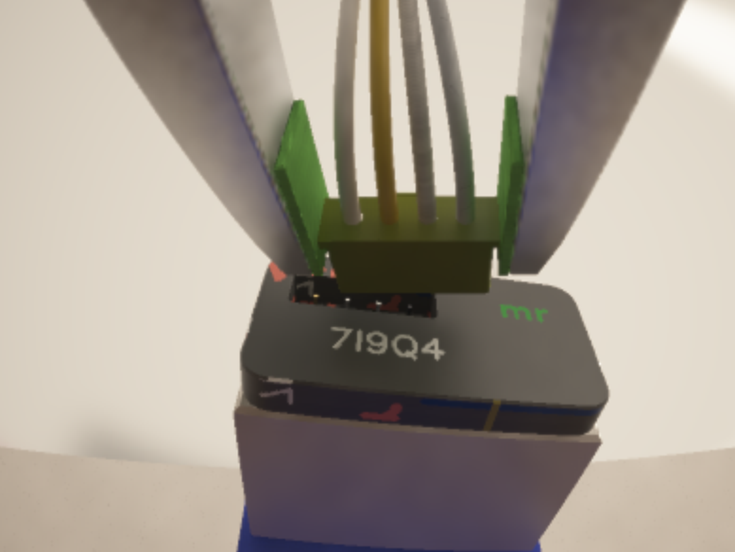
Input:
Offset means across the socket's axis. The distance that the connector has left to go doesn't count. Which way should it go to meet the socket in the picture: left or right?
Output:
Left
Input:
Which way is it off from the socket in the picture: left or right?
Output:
Right
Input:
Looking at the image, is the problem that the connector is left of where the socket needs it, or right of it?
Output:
It's right of it.
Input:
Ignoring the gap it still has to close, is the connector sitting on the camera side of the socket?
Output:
No
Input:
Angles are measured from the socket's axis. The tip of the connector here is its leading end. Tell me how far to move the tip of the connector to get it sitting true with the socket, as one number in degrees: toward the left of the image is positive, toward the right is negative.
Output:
10.8°
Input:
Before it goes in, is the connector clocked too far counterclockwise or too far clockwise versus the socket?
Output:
clockwise
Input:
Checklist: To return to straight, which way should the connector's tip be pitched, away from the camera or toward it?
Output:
The tip should be pitched 23.5° toward the camera.
